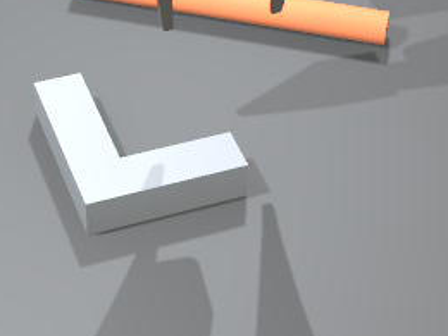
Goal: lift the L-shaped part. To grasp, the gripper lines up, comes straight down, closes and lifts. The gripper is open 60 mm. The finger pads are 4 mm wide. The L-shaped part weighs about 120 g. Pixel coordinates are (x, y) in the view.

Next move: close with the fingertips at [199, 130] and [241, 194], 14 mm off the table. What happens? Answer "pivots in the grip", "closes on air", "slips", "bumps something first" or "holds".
holds
